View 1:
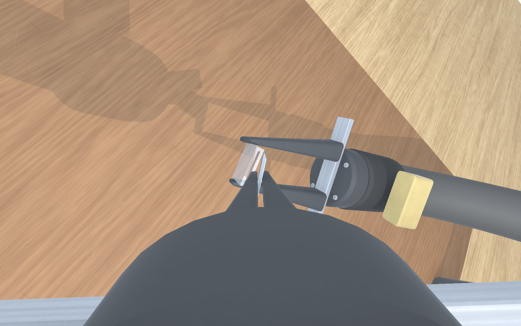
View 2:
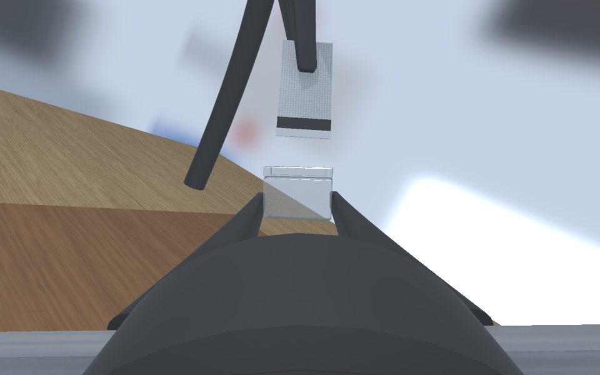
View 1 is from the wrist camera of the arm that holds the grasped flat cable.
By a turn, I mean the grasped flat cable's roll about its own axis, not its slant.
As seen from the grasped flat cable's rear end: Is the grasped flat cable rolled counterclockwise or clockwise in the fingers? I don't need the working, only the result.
clockwise
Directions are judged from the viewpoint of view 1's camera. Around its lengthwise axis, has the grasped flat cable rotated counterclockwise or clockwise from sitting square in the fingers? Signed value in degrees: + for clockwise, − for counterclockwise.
15
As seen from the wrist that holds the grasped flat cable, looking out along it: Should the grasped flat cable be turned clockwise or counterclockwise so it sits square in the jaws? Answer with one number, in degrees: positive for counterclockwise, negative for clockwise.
15
